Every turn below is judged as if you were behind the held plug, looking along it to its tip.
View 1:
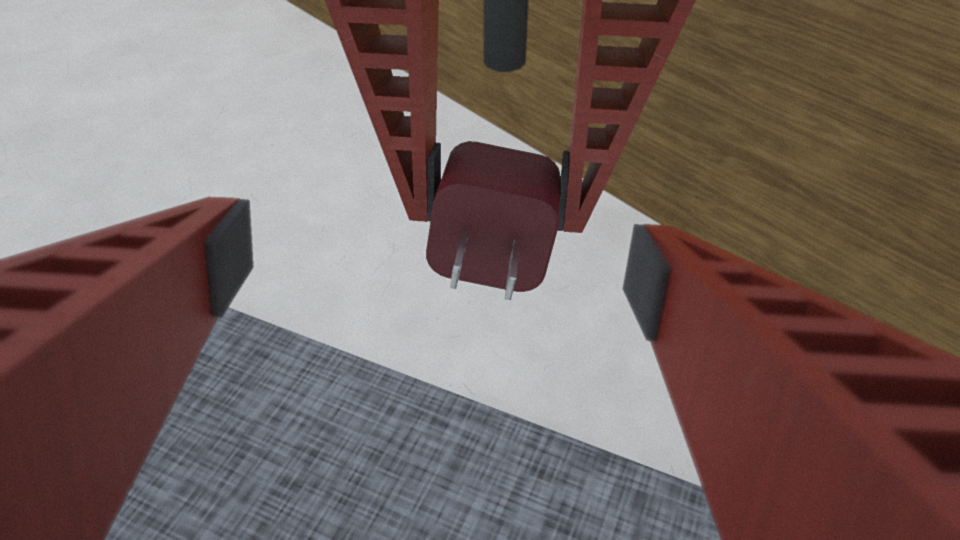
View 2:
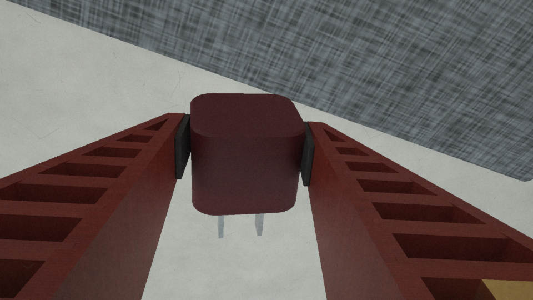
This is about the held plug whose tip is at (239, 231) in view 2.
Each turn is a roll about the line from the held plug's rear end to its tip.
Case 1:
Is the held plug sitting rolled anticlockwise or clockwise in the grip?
anticlockwise

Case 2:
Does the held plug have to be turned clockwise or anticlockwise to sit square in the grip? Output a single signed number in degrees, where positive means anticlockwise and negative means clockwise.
-8.4
